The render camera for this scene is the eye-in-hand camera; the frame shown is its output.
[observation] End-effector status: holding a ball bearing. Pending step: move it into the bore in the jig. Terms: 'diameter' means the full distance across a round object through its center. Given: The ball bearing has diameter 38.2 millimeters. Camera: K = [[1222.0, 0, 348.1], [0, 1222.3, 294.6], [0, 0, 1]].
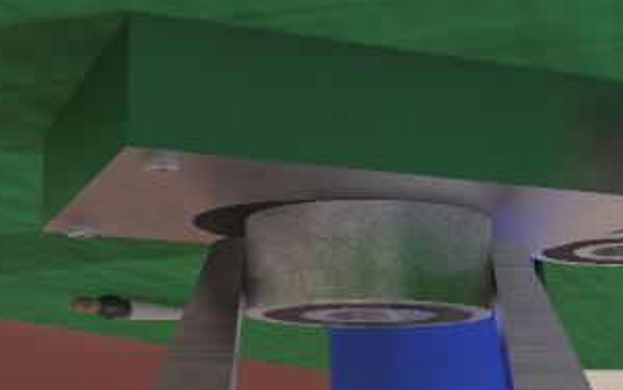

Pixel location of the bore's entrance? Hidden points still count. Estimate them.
[315, 224]

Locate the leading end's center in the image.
[368, 223]

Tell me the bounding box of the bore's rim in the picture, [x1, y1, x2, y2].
[193, 200, 438, 244]

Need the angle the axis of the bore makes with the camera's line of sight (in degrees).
80°

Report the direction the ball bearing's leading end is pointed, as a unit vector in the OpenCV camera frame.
[0.01, -0.99, 0.12]

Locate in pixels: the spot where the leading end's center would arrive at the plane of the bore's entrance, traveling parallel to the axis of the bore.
[368, 221]

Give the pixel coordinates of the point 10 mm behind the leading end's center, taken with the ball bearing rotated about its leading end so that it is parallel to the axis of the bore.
[368, 287]
